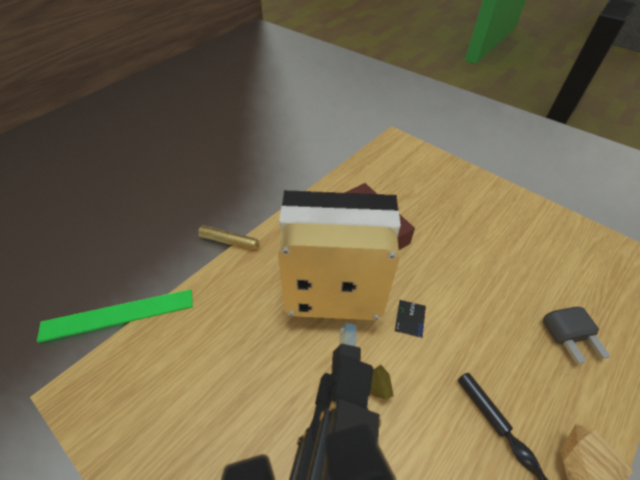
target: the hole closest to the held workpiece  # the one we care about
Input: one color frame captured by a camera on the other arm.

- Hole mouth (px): x=347, y=287
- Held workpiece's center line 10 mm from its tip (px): x=346, y=341
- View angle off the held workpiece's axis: 66°
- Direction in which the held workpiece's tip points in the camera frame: [0.08, -0.80, 0.60]
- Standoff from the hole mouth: 31.4 mm
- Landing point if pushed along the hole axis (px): x=347, y=286

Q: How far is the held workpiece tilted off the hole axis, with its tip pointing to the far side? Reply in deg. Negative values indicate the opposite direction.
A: -3

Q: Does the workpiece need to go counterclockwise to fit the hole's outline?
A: Yes
